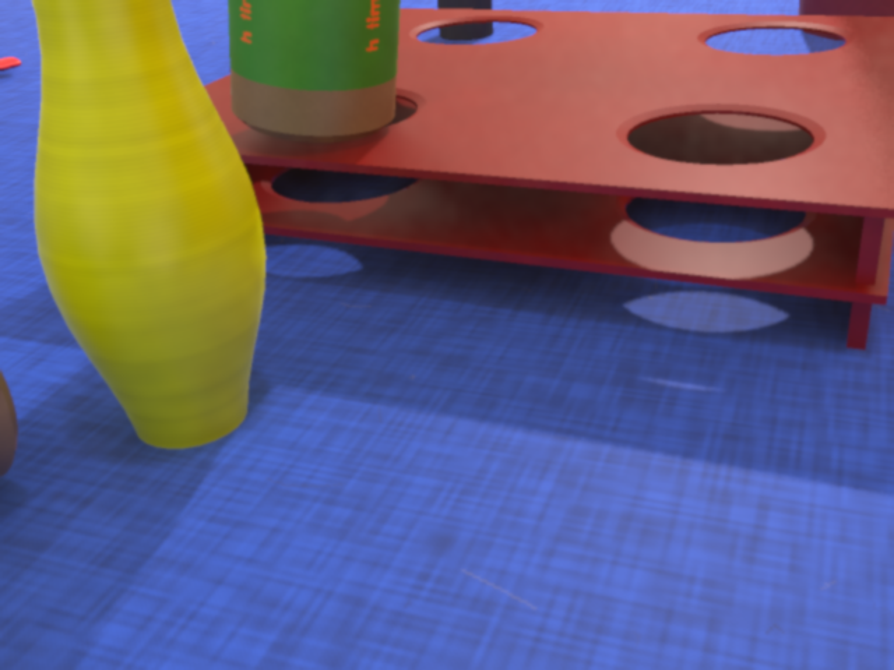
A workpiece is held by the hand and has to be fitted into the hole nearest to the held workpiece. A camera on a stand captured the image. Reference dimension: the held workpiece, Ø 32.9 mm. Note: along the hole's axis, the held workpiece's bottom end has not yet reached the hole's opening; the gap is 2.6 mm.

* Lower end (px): (313, 118)
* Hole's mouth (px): (339, 108)
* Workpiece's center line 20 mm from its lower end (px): (314, 18)
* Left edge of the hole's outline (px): (260, 116)
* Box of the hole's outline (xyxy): [260, 88, 417, 132]
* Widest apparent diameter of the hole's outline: 157 px
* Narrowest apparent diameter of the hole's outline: 42 px
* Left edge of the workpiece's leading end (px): (241, 116)
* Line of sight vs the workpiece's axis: 72°
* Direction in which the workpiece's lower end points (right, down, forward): [-0.08, 0.87, 0.49]
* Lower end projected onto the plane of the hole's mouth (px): (315, 131)
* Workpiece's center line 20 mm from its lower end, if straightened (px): (301, 17)
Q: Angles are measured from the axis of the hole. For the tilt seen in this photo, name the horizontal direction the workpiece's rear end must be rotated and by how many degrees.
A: Left, 8°
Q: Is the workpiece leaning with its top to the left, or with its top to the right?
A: Top to the right
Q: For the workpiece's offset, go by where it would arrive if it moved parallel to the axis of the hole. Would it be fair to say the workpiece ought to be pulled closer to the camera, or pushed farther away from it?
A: pushed
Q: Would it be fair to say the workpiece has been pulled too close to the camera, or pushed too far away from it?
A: pulled
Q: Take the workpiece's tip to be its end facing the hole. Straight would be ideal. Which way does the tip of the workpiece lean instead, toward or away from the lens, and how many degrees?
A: Away from the lens, 3°
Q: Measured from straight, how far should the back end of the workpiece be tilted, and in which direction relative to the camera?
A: 3°, away from the camera
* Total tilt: 8°
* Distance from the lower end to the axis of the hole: 1.61 cm
